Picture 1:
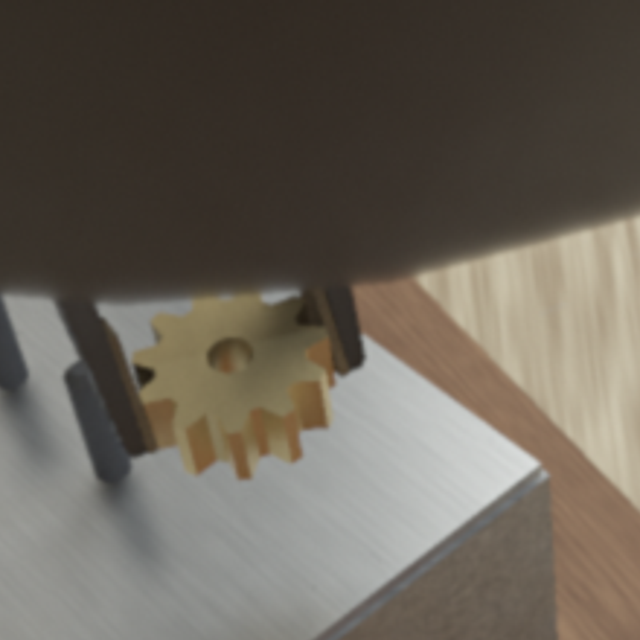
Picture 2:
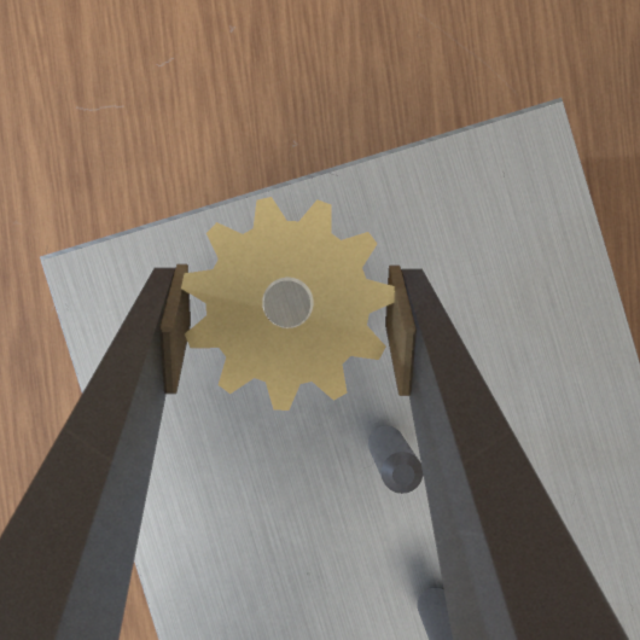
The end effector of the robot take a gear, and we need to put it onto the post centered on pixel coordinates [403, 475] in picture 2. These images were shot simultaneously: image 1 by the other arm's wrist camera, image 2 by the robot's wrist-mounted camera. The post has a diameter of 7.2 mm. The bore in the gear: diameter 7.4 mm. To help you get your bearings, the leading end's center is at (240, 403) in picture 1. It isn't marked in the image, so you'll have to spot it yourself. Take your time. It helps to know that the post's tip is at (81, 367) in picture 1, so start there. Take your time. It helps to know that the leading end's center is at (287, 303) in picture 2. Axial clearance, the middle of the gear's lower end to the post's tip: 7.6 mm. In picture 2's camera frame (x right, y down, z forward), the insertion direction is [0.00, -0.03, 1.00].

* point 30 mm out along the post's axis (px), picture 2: (432, 526)
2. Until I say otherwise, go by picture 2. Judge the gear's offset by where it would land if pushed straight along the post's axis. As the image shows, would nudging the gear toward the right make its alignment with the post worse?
No
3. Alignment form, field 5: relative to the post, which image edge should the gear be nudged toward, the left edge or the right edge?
Right edge
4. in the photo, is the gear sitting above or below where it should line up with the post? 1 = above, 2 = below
1
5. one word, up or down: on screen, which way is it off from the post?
up
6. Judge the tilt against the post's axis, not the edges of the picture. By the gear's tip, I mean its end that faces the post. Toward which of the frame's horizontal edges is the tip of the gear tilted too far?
Toward the bottom edge
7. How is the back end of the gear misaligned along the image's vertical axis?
Tilted up
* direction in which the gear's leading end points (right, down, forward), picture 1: [0.13, 0.61, 0.78]
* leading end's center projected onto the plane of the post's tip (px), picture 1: (247, 434)
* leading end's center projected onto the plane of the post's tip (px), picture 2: (287, 301)
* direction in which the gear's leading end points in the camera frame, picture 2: [0.00, 0.03, 1.00]
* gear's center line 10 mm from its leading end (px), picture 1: (231, 363)
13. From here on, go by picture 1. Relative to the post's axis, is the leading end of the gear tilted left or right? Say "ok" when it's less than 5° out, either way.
ok
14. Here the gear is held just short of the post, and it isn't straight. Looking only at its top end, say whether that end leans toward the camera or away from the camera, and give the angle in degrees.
Toward the camera, 3°
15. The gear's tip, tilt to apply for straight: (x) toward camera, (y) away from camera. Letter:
x
